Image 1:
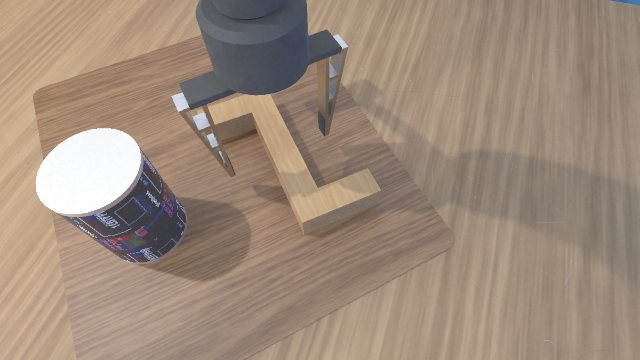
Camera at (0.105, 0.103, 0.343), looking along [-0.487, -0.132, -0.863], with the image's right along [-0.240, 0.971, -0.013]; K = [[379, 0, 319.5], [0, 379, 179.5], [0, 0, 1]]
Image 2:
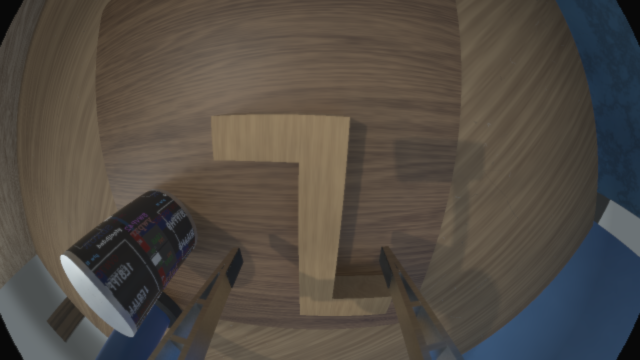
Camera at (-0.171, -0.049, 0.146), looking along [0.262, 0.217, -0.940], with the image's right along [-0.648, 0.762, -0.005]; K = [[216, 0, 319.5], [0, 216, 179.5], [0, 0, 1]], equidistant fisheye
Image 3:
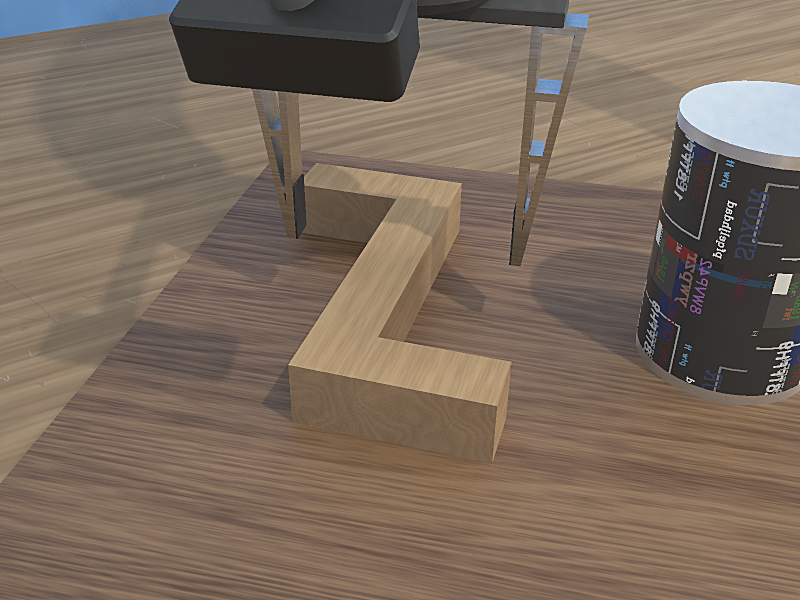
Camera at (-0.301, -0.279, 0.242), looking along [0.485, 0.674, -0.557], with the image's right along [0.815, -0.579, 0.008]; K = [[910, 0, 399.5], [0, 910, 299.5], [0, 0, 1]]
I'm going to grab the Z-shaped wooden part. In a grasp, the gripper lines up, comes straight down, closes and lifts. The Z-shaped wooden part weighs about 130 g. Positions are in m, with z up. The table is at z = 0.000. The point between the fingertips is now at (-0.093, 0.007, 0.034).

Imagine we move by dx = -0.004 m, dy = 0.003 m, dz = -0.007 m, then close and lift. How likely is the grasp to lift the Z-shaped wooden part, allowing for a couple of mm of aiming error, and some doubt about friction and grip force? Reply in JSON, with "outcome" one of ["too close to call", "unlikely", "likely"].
{"outcome": "too close to call"}
